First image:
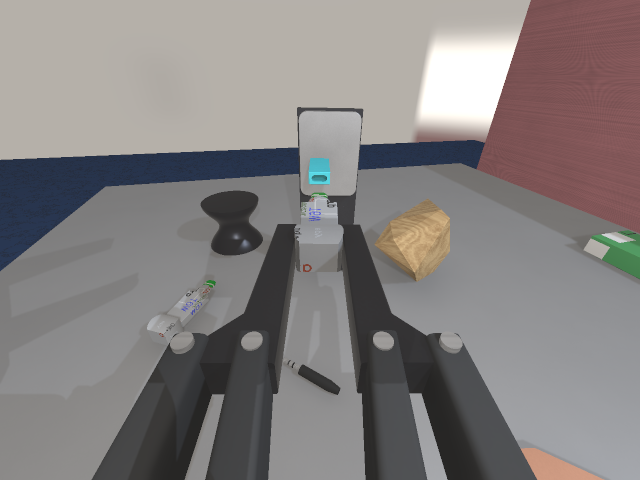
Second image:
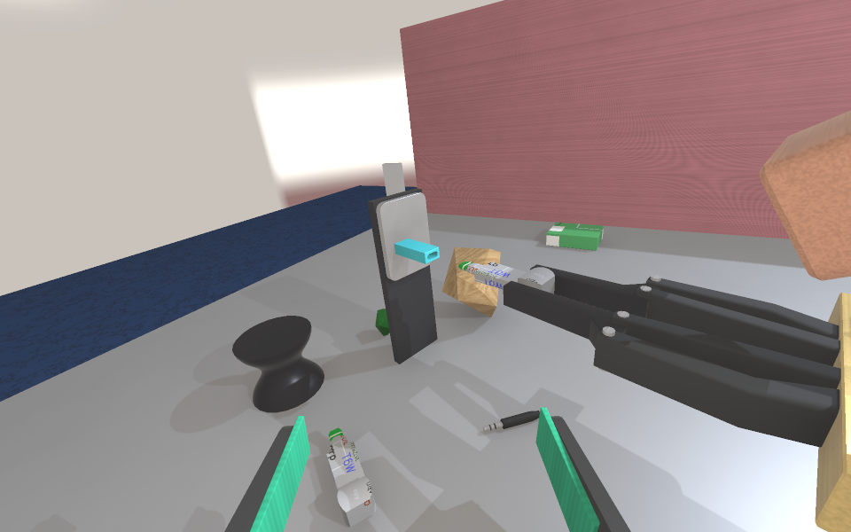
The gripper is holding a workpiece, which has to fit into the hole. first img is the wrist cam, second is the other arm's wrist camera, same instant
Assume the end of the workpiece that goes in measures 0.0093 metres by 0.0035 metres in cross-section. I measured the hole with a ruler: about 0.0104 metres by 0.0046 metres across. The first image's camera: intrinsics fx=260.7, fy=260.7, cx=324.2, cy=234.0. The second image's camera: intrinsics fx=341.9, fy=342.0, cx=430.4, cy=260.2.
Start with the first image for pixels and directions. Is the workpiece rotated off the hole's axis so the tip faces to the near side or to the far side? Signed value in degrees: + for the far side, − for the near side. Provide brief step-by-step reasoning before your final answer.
If it were straight, the workpiece would be seen about 22° from end-on
It's seen about 22° from end-on
Its back end leans 22 - 22 = 0°
=> 0
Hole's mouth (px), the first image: (319, 178)
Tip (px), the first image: (319, 194)
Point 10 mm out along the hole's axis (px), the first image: (319, 183)
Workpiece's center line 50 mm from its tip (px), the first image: (318, 240)
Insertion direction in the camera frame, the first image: [-0.01, -0.51, 0.86]
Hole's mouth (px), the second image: (432, 255)
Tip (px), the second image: (461, 264)
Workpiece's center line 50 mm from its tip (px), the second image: (527, 284)
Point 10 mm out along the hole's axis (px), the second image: (442, 258)
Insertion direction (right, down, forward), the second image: [-0.69, -0.22, 0.69]
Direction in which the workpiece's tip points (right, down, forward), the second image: [-0.69, -0.22, 0.69]
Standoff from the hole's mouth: 28.6 mm
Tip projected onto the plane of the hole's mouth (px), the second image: (432, 255)
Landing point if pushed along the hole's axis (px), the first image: (319, 178)
